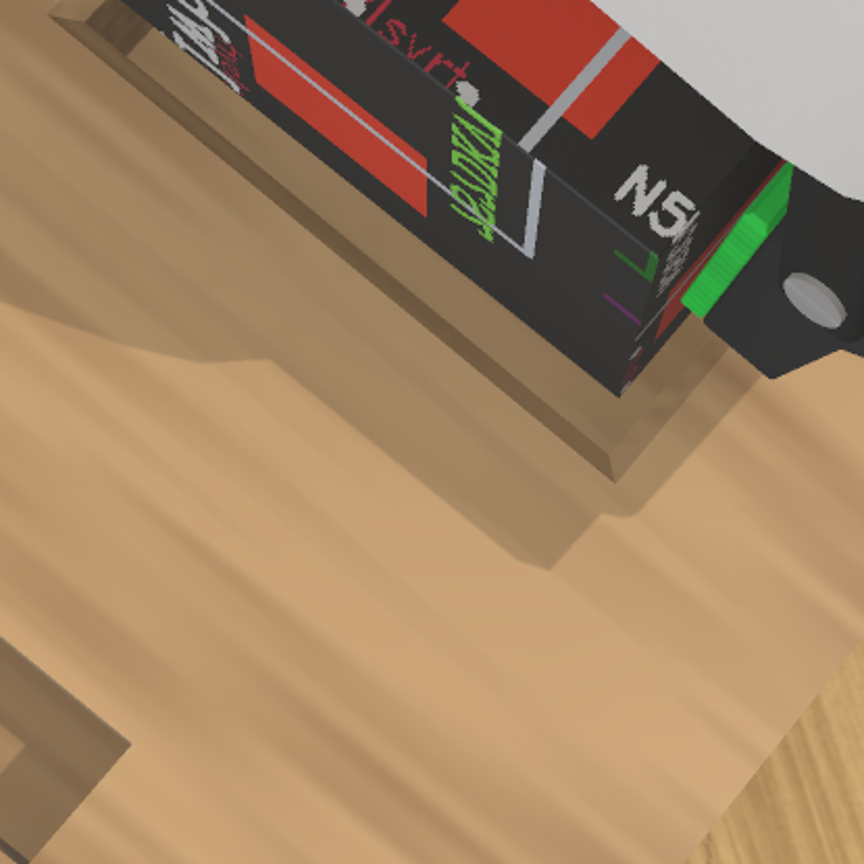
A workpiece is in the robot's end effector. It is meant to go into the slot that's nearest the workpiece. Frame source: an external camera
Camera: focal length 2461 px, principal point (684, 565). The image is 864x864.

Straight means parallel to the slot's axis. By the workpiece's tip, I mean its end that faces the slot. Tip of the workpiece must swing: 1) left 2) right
1
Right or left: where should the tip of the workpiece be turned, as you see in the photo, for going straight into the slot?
left
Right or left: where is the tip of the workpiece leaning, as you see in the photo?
right
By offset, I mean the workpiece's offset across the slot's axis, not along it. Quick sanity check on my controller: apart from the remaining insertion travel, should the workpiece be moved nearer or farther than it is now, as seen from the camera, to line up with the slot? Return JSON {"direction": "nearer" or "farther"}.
{"direction": "nearer"}
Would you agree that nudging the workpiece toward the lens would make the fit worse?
No
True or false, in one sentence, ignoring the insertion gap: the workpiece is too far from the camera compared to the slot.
True, it is too far from the camera.
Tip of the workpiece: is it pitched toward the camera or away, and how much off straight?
Toward, 2°
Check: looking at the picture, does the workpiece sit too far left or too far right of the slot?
Too far left
